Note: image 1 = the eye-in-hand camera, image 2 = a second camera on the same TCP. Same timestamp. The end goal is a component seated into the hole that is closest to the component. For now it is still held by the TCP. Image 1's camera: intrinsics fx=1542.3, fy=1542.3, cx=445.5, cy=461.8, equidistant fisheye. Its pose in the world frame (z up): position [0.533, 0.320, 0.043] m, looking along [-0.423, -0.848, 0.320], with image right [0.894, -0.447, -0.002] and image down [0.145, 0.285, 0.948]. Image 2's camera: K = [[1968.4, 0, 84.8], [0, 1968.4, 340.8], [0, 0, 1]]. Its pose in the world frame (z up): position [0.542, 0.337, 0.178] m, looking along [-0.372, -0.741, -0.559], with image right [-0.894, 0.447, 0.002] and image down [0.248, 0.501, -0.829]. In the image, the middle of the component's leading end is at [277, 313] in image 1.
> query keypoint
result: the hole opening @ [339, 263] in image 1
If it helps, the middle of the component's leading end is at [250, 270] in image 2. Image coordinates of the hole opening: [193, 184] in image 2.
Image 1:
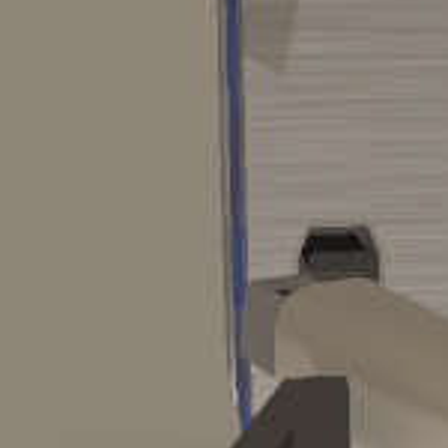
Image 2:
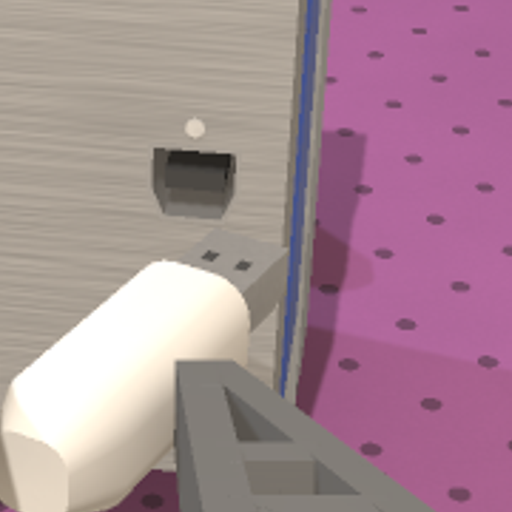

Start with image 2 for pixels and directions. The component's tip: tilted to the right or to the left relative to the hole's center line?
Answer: Right

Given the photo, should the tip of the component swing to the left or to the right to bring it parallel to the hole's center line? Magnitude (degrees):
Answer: Left, 21°

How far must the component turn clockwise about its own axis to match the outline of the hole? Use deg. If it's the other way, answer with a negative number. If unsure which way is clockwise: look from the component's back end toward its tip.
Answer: 0

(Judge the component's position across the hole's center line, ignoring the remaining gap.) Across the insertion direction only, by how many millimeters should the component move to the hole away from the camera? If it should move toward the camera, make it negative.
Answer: +2.3 mm

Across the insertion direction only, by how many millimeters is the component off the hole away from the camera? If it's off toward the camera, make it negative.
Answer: -2.3 mm

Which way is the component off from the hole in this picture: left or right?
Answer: right

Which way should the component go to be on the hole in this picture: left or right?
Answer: left
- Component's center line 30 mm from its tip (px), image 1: [433, 404]
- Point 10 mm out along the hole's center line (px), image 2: [180, 232]
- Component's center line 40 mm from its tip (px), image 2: [36, 468]
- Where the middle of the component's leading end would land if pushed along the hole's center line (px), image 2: [268, 182]
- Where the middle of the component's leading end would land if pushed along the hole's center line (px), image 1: [266, 276]

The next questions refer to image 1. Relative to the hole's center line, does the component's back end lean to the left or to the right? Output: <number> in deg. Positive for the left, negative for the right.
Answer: -21

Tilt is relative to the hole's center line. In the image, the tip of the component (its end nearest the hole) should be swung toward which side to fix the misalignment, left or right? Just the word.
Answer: right
